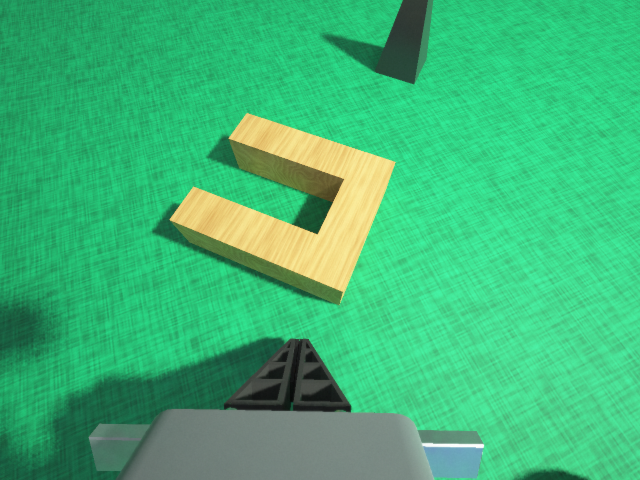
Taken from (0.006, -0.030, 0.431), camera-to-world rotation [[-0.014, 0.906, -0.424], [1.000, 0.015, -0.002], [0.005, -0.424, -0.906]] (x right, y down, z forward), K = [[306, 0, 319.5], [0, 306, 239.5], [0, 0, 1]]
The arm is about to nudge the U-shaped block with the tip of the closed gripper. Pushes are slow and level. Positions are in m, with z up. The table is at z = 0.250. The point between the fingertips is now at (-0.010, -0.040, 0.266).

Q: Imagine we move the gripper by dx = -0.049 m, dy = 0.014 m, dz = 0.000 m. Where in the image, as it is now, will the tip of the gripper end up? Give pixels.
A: (327, 258)

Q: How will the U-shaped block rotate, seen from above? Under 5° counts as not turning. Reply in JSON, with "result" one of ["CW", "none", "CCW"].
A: {"result": "CCW"}
